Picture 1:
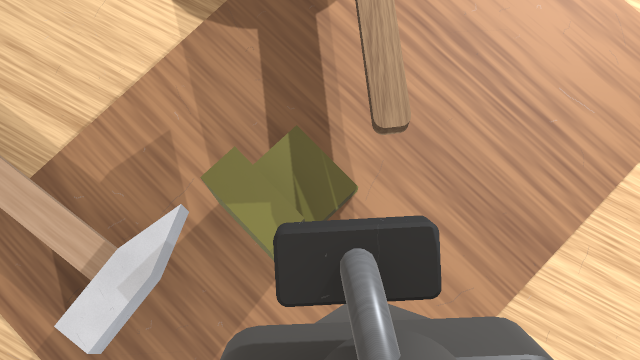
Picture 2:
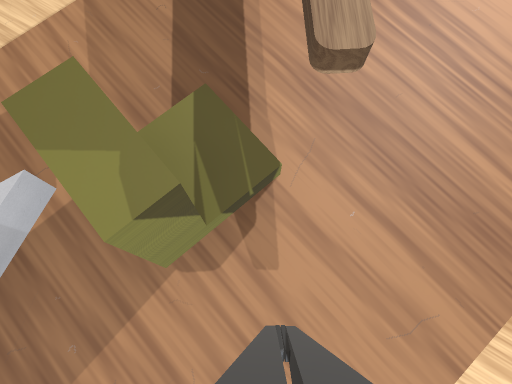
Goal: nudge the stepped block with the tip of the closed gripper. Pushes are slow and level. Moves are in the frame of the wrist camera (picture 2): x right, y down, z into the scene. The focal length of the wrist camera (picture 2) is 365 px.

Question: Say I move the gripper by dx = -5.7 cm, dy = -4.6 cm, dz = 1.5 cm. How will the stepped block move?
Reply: It slides, and turns clockwise by about 25° (seen from above).

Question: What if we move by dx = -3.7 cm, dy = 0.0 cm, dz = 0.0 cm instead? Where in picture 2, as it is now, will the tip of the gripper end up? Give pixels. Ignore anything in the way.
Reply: [188, 330]

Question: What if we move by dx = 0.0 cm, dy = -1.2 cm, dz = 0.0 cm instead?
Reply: [280, 300]
